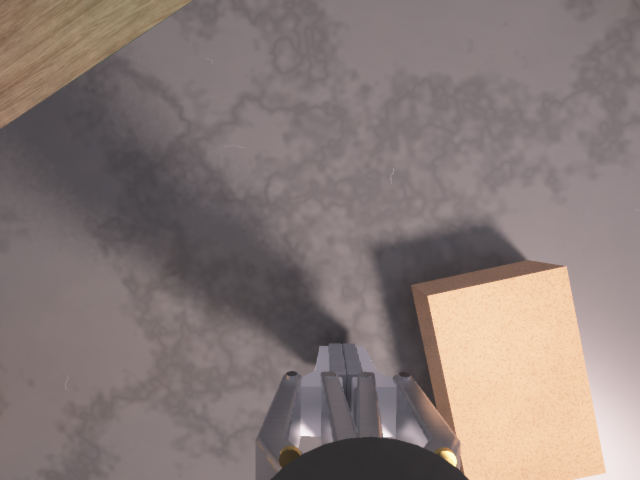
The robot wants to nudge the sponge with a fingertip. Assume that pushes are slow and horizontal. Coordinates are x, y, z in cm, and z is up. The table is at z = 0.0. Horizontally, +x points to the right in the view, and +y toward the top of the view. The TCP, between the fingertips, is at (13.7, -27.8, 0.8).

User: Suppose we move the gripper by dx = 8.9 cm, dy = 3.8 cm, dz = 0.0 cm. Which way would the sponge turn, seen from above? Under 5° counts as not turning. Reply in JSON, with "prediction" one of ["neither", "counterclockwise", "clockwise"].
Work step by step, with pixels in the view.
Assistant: The push goes from (341, 364) to (518, 290).
In the view, it goes mostly right.
The center of mass is at (500, 371). Projected to the push's height, it's at (495, 367).
The push's line passes above the center of mass.
Pushing right, above the center of mass, turns it clockwise.
Answer: {"prediction": "clockwise"}

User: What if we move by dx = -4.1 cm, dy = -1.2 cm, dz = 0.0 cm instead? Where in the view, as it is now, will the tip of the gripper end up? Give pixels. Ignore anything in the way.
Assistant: (262, 386)

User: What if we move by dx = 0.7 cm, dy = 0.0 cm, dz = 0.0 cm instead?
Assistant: (355, 364)
